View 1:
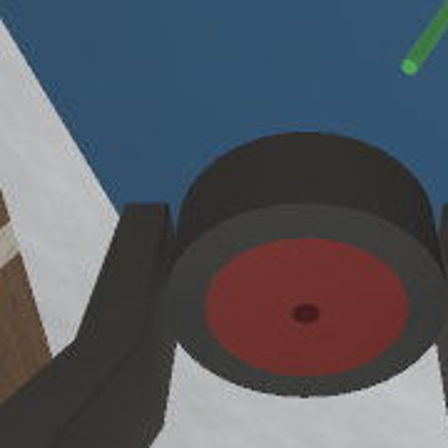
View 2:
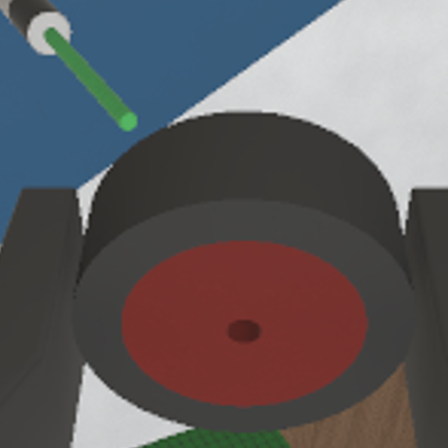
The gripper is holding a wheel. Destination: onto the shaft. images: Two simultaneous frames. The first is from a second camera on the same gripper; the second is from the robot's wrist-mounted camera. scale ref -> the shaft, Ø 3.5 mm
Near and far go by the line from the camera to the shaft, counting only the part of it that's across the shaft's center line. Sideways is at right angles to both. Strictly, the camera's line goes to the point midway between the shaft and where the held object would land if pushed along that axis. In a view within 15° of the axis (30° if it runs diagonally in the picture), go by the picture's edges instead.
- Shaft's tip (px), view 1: [408, 68]
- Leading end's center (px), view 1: [306, 237]
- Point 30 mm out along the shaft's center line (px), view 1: [345, 157]
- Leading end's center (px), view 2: [244, 237]
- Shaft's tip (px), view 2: [129, 122]
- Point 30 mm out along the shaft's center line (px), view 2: [199, 200]
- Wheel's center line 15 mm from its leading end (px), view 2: [244, 313]
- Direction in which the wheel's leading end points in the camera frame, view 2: [0.00, -0.72, 0.70]
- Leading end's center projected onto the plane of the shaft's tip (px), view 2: [122, 105]
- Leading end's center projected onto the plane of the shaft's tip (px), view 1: [410, 84]

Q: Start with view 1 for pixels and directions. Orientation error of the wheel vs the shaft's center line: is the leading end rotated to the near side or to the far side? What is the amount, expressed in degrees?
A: Far side, 19°

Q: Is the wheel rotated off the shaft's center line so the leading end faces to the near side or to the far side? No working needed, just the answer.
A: Far side

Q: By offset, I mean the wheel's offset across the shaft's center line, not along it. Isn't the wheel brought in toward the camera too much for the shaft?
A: No

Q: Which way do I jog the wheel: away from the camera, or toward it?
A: toward

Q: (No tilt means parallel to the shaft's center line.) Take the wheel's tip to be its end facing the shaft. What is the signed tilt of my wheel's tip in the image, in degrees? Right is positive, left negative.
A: -22°

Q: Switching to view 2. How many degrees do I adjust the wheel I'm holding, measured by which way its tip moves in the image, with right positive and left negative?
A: -27°

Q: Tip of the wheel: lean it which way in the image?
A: Left
